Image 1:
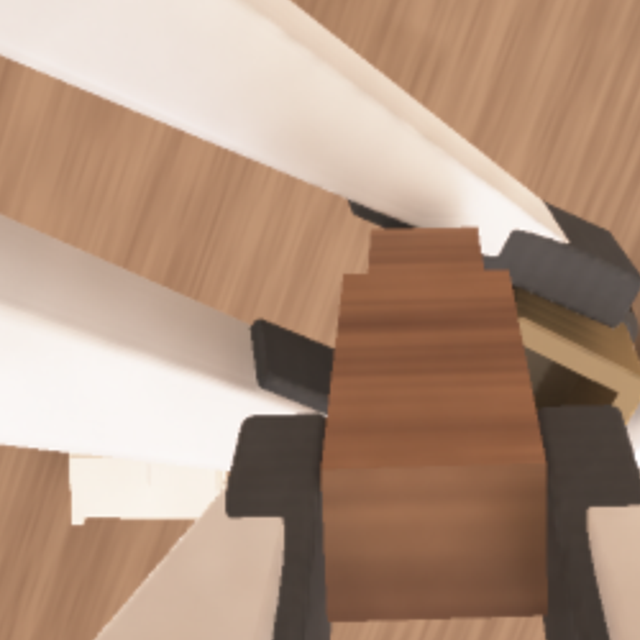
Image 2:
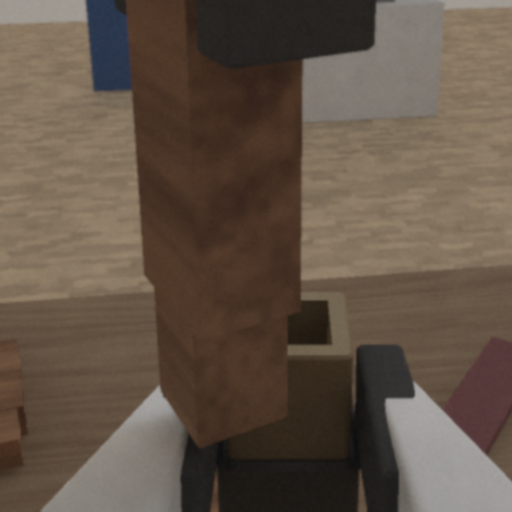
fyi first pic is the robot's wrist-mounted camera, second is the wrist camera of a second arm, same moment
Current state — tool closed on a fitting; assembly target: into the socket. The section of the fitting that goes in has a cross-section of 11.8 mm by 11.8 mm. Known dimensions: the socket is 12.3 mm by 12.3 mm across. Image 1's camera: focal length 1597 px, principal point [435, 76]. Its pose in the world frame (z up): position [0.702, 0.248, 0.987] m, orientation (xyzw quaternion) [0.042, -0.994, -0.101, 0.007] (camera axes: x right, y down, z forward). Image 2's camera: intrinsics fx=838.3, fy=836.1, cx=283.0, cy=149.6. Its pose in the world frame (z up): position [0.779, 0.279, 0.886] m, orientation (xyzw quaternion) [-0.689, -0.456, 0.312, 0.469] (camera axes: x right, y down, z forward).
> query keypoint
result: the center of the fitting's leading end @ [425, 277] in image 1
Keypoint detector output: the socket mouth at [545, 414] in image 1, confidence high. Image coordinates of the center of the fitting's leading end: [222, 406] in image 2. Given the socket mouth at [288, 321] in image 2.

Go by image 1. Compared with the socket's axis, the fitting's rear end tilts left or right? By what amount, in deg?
0.0°
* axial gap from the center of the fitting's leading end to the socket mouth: 0 mm
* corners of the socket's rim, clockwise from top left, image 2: [248, 300], [328, 300], [332, 345], [244, 345]
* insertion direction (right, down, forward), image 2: [0.00, 0.94, 0.35]
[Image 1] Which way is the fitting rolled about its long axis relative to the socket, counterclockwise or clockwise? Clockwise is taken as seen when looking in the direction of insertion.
counterclockwise
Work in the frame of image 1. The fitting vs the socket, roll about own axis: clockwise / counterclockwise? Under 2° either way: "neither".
counterclockwise
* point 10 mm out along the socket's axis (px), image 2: [288, 261]
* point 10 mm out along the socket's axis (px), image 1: [553, 453]
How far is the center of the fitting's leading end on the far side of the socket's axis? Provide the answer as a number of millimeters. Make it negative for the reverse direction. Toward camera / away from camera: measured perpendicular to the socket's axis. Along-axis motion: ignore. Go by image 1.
-18
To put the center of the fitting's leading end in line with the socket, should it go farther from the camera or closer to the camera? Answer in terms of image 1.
farther
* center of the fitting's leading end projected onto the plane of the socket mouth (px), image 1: [425, 276]
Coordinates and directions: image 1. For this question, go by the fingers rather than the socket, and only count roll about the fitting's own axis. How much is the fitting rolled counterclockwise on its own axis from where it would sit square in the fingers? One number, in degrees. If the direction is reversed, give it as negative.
0.0
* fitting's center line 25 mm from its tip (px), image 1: [428, 364]
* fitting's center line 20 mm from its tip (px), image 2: [218, 263]
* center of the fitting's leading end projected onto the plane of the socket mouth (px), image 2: [222, 407]
